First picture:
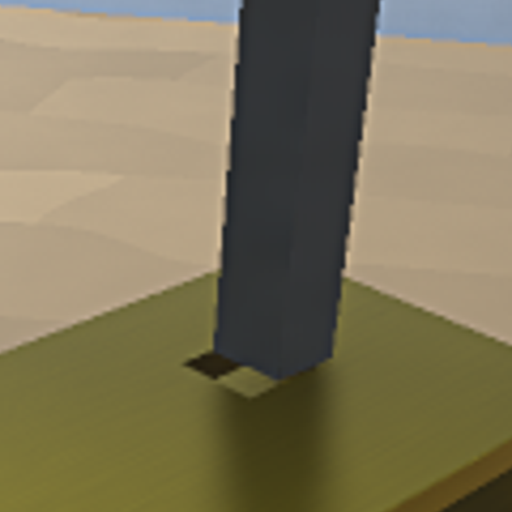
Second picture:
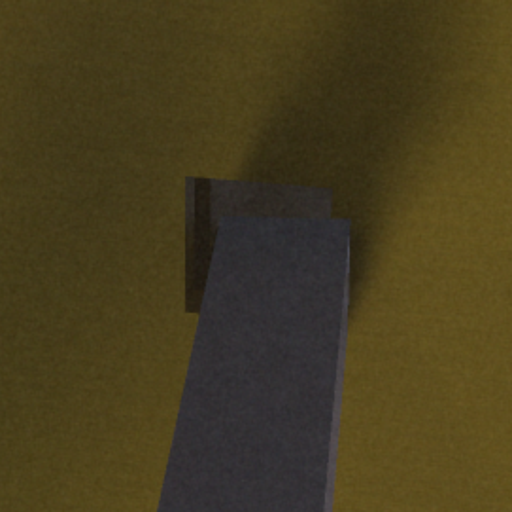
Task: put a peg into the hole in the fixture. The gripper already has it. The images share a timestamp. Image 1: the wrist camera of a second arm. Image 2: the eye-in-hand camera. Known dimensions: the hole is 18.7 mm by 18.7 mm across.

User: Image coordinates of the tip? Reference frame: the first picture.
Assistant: [272, 354]

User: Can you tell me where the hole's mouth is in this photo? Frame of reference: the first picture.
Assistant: [249, 365]

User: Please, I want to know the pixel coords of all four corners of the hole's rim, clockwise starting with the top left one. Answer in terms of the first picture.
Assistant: [180, 363], [248, 334], [317, 366], [250, 398]

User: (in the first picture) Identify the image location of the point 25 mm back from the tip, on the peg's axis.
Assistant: [286, 228]

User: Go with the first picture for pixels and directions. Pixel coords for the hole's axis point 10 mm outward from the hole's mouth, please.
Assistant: [250, 317]

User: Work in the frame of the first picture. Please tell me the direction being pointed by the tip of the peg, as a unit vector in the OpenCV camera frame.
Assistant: [-0.10, 0.80, 0.59]

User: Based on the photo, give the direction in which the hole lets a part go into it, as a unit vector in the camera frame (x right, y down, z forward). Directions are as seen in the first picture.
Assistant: [-0.03, 0.79, 0.61]

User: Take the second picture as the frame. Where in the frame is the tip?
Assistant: [285, 277]

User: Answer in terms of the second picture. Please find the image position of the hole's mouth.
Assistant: [256, 252]

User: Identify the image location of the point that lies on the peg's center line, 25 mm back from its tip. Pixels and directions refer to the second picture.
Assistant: [270, 377]

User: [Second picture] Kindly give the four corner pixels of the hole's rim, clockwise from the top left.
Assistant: [185, 176], [332, 188], [324, 325], [185, 312]

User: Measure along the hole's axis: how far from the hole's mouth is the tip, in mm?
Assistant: 1.8 mm

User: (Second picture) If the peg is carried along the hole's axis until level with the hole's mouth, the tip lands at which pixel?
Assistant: [287, 271]

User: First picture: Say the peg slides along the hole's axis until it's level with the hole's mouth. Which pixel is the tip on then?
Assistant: [272, 362]

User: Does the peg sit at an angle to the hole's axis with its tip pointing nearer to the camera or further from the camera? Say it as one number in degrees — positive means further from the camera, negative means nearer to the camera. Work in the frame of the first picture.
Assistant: -1

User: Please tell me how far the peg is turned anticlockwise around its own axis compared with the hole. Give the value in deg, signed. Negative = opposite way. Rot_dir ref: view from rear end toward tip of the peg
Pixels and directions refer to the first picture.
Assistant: +2

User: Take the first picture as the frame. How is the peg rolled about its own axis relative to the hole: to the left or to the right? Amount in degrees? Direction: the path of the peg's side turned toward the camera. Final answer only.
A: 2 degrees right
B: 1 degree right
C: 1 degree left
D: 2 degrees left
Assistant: A

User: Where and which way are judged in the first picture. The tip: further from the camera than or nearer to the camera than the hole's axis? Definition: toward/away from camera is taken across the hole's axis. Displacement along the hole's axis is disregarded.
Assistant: Further

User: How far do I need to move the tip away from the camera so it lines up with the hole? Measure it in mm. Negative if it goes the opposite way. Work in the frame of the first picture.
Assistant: -1.4

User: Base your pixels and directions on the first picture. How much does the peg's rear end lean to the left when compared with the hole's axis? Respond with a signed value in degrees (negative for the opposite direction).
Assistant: -4

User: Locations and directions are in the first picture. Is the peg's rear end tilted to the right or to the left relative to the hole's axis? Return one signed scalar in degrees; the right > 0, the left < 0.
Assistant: +4

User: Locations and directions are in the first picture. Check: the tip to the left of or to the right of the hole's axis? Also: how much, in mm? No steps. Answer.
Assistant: 4.5 mm right

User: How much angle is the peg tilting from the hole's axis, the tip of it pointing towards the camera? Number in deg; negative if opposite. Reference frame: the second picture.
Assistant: +1
